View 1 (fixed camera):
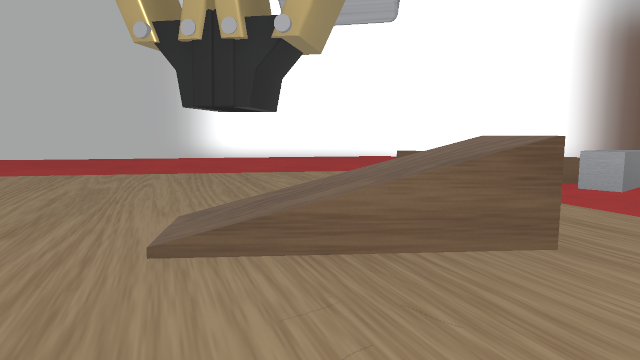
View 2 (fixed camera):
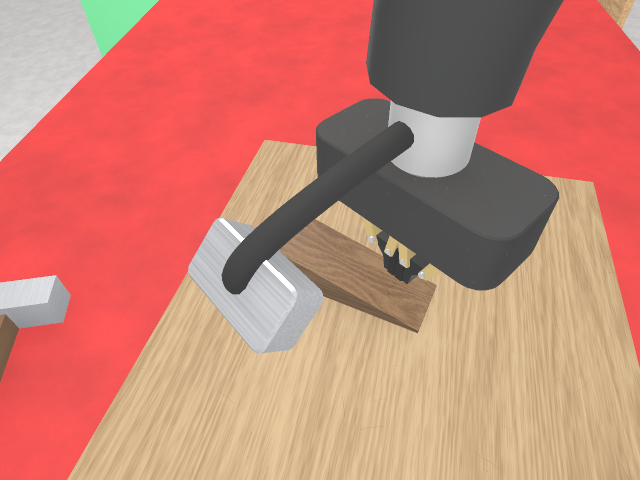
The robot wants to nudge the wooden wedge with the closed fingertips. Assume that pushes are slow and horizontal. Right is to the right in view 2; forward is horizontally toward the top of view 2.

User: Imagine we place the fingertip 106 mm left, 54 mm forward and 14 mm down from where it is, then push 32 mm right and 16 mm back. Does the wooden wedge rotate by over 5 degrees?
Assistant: No
